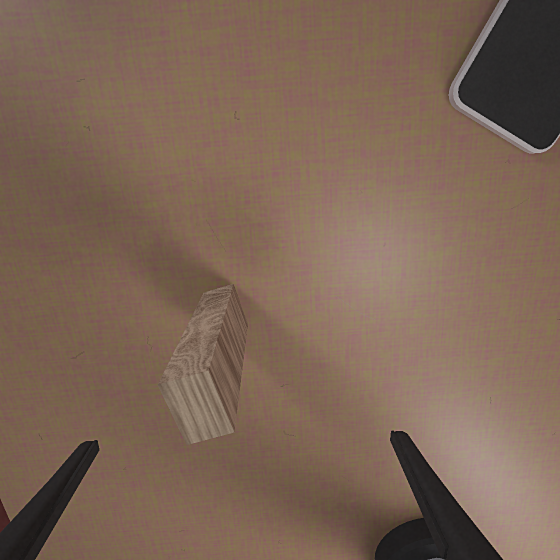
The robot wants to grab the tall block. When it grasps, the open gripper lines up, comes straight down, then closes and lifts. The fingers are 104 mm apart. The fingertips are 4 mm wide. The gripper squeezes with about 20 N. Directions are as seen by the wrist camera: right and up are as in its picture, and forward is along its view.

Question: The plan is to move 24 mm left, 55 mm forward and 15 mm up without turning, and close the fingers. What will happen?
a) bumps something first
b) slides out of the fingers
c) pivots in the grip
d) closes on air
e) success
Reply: e

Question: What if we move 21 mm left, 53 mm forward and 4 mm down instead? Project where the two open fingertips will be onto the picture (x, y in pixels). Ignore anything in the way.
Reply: (112, 403) and (317, 397)

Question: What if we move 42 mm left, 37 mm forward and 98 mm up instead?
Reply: (50, 194) and (276, 191)

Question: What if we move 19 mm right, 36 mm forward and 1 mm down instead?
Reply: (181, 410) and (407, 403)

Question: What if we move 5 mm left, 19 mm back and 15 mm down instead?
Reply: (49, 526) and (394, 513)

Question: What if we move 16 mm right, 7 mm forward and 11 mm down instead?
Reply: (150, 464) and (425, 454)

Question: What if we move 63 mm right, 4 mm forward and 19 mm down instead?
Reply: (275, 492) and (554, 482)

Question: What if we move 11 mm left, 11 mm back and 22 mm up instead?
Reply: (48, 391) and (368, 382)

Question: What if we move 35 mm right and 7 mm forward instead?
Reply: (201, 435) and (474, 426)
